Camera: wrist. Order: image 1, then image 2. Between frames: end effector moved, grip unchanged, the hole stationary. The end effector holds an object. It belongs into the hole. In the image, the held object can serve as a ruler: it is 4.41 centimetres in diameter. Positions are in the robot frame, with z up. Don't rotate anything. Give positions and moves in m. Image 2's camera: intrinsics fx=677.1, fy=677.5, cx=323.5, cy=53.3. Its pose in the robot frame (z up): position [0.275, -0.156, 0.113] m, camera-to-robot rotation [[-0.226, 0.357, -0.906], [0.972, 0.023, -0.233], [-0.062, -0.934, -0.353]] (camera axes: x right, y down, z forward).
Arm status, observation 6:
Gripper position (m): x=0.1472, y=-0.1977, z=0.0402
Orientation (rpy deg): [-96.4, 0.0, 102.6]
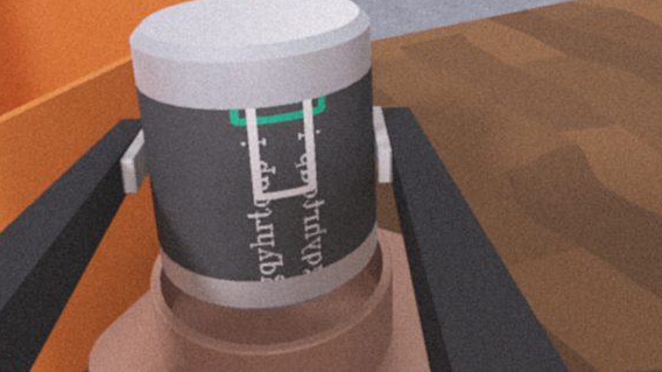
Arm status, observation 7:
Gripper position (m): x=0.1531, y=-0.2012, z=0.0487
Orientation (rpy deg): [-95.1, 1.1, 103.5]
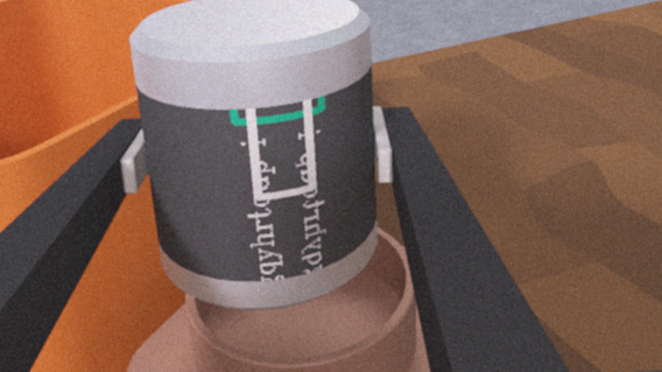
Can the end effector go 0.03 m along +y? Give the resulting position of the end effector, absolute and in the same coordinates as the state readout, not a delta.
x=0.1531, y=-0.1712, z=0.0487

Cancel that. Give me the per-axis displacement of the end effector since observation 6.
x=0.0059, y=-0.0035, z=0.0085
